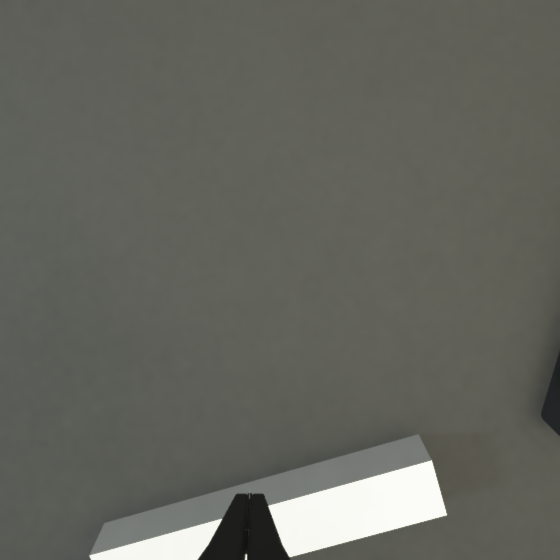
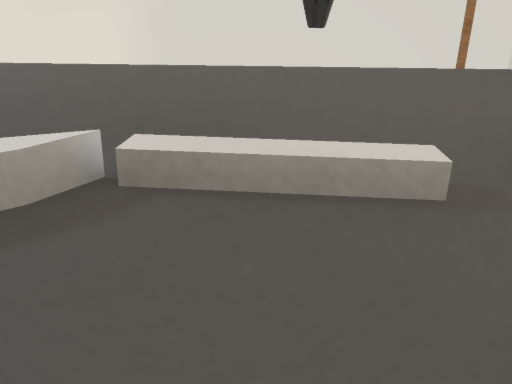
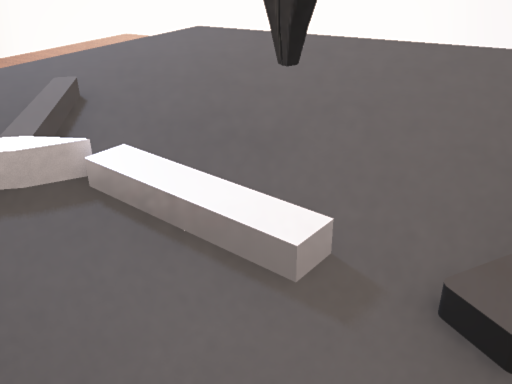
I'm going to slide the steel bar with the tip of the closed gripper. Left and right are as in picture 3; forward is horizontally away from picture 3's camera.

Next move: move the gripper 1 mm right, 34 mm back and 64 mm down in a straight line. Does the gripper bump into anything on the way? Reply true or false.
false
